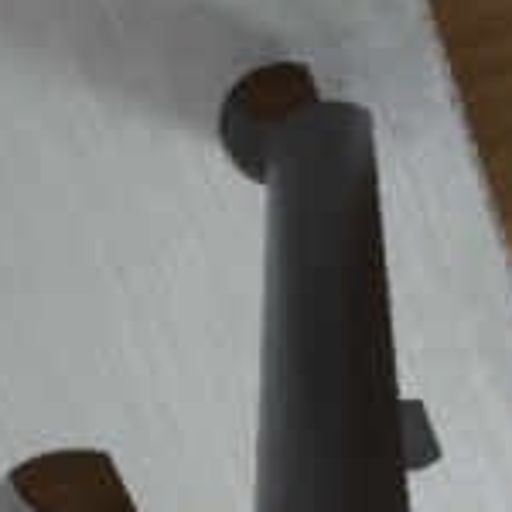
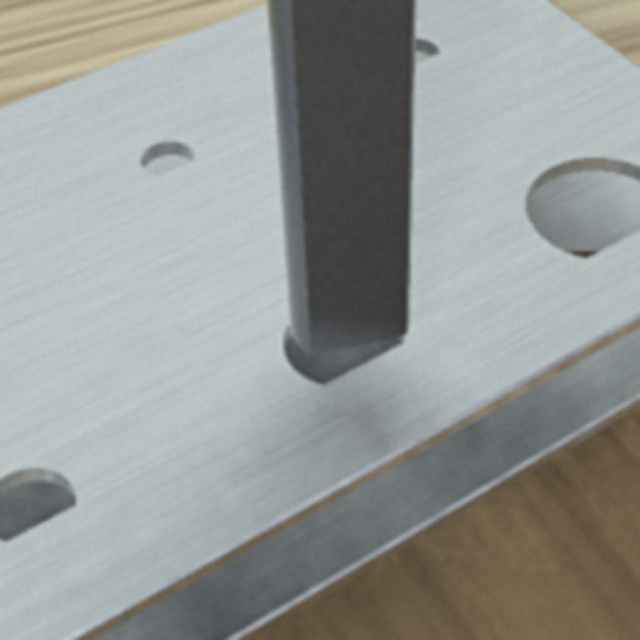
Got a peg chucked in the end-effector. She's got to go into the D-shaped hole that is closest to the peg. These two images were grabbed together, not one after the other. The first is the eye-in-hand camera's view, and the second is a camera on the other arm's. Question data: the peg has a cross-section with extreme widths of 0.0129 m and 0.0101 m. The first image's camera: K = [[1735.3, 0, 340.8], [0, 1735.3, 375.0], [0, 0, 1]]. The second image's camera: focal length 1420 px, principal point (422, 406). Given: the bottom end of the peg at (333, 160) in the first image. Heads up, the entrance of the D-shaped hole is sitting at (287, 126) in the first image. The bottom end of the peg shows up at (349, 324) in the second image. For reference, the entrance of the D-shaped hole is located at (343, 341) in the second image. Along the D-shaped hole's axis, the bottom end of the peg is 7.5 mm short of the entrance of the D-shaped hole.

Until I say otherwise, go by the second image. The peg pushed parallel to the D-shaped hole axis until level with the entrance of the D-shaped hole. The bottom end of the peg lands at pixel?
(350, 371)

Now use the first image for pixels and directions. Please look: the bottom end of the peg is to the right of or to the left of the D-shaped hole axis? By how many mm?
right, 5 mm

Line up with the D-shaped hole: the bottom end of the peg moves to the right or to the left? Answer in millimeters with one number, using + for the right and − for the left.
-5

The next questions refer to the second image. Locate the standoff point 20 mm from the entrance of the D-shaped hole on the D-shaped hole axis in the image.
(339, 208)

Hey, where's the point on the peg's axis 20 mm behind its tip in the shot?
(346, 181)

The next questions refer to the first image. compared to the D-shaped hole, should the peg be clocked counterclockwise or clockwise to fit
counterclockwise

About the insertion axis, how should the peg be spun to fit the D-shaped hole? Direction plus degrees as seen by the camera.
CCW 19°

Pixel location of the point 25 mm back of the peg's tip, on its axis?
(338, 279)

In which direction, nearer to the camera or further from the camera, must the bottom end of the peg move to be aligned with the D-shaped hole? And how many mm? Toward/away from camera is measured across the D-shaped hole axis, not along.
0 mm

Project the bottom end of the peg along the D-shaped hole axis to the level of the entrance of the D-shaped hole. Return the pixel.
(332, 130)

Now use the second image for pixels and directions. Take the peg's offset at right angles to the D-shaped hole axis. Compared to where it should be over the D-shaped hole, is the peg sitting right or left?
right

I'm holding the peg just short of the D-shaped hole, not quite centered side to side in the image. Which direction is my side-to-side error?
Rightward.
